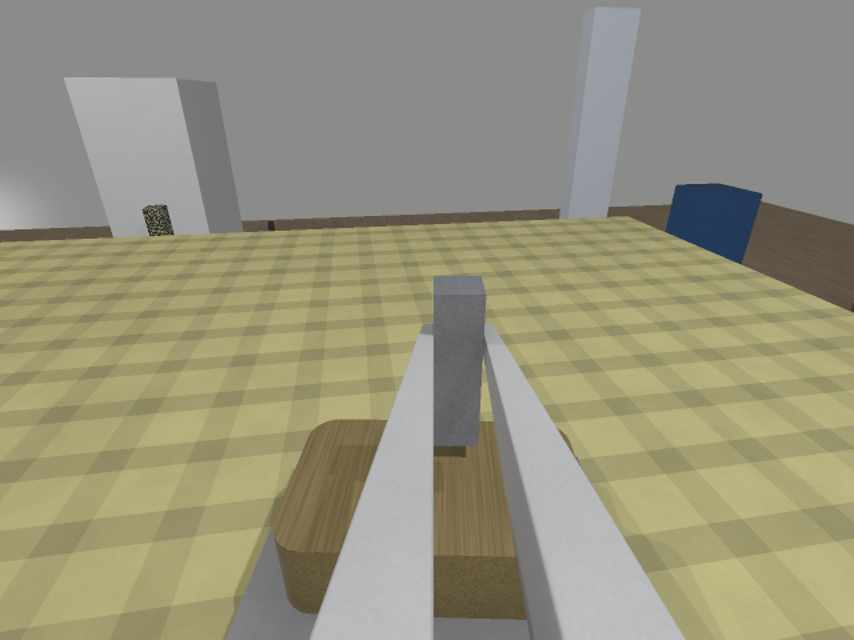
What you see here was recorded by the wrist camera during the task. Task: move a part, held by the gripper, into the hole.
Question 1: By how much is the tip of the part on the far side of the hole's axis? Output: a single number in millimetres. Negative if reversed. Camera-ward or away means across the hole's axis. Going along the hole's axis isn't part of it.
-20.7

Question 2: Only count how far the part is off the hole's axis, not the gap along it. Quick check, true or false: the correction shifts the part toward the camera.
False

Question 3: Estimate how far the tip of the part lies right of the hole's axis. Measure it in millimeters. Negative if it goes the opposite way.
2.8

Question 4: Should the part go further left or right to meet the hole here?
left
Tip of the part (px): (454, 431)
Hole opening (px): (446, 443)
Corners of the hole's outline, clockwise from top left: (428, 430), (465, 431), (466, 457), (427, 456)
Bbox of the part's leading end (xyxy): [433, 418, 478, 446]
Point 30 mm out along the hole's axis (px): (447, 378)
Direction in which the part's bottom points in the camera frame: [0.00, 0.90, 0.44]
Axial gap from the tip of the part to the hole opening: 22.7 mm
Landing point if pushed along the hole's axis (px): (453, 483)
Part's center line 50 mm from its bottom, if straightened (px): (458, 289)
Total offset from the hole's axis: 20.9 mm
